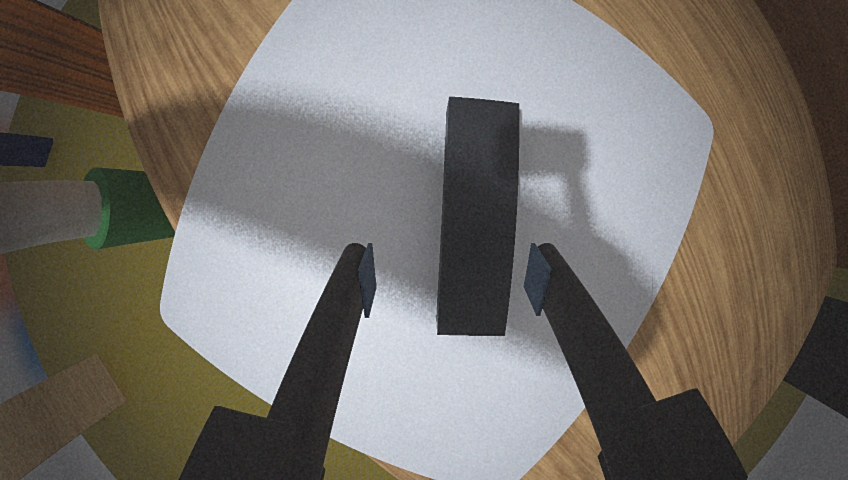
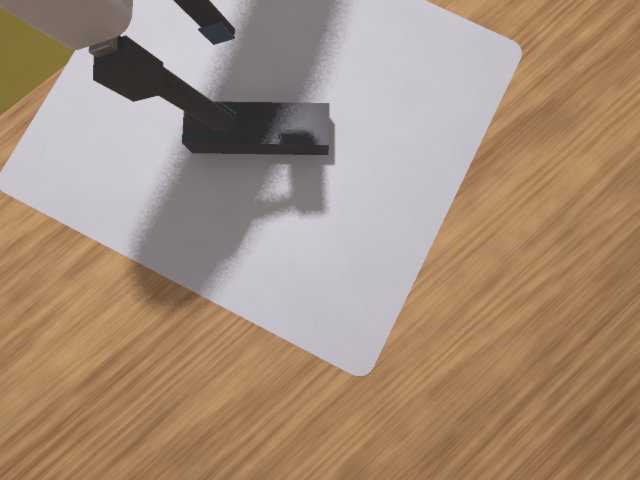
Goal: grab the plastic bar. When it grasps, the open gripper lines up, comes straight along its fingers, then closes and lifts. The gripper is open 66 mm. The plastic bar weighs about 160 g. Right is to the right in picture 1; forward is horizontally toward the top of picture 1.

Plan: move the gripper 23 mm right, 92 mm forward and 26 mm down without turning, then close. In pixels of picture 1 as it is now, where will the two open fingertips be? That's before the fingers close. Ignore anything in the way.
(427, 81) and (547, 88)

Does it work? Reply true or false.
false

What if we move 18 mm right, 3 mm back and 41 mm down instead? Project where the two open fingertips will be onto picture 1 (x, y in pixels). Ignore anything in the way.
(418, 257) and (533, 256)

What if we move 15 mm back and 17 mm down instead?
(381, 289) and (514, 288)
